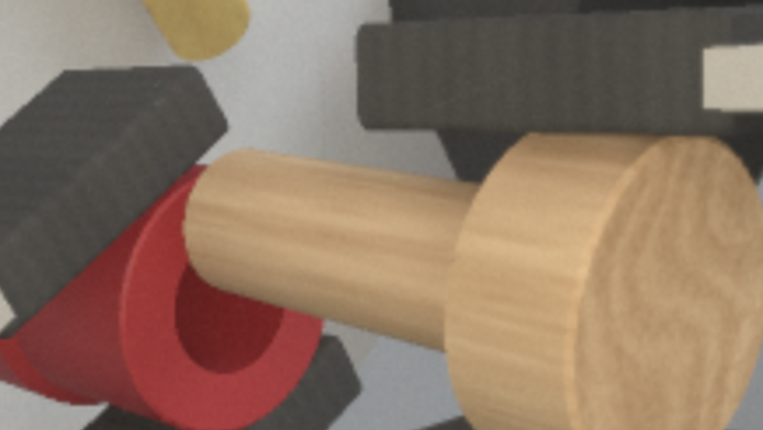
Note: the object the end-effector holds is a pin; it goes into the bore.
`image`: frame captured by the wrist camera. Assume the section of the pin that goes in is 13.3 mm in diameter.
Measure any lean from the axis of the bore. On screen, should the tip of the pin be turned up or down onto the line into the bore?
down
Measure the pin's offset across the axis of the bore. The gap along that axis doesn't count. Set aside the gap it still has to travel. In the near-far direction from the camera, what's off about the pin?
It's too near the camera.
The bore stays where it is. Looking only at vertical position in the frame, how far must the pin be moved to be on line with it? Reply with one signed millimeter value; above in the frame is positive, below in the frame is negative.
-7.8 mm
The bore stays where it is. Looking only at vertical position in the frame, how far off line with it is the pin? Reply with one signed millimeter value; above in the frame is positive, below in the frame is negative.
+7.8 mm
